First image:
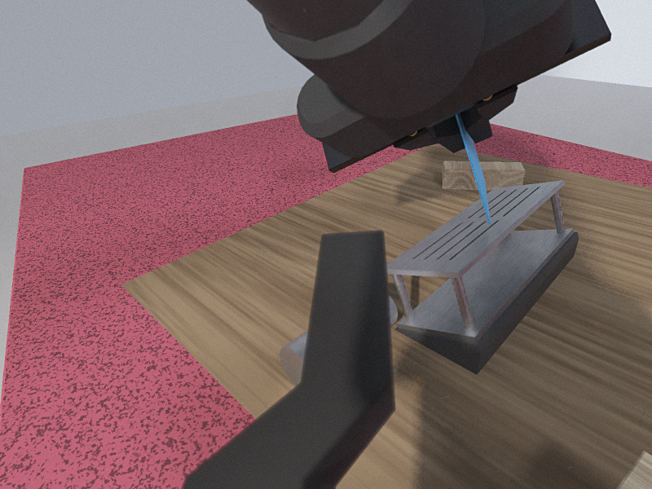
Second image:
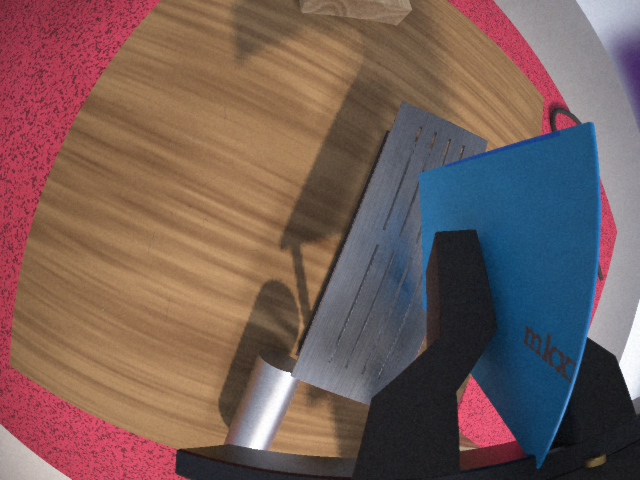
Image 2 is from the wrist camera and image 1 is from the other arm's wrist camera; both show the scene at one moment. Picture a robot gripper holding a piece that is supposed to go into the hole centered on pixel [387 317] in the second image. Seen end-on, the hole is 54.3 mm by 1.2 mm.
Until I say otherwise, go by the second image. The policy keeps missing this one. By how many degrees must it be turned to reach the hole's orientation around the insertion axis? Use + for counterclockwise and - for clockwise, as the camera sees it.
-26.5°

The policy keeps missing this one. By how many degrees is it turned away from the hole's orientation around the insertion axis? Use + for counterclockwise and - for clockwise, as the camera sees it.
26.5°

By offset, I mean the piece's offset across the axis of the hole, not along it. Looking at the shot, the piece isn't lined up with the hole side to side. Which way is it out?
Right

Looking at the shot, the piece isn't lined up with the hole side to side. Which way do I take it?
Left

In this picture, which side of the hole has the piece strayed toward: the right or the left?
It has strayed toward the right.

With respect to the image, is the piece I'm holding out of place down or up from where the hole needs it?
up

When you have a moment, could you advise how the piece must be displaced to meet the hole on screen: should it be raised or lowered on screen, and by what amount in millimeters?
Lowered, 30 mm

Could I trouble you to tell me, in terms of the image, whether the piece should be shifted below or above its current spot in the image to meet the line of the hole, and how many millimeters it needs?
Below, 30 mm

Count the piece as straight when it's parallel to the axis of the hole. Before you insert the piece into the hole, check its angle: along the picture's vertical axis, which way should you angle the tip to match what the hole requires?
Down

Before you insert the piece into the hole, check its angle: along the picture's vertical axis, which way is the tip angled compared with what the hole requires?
Up

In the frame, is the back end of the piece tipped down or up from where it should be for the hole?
down
